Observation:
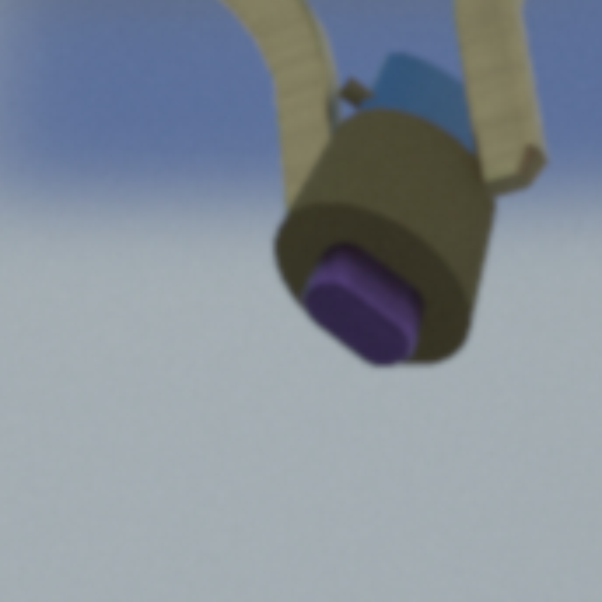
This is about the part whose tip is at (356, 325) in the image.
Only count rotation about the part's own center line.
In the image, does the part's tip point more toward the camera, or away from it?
Toward
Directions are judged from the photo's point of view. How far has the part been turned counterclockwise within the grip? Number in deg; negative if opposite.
30
